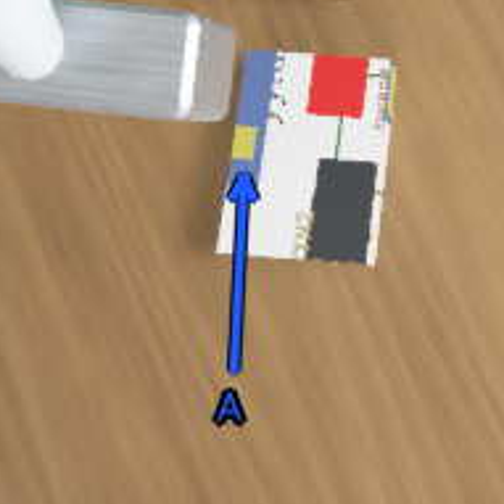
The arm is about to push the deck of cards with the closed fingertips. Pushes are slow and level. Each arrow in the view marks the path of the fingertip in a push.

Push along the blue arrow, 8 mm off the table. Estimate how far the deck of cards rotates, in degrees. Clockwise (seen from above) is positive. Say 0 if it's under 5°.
25

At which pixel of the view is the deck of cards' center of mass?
(310, 157)

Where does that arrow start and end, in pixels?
From (233, 370) to (244, 176)
